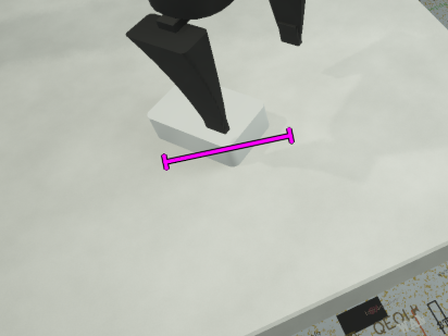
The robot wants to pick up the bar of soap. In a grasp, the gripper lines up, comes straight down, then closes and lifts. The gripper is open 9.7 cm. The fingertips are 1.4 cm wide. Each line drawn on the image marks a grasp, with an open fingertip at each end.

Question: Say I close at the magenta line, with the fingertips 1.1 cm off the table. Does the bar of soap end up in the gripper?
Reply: No
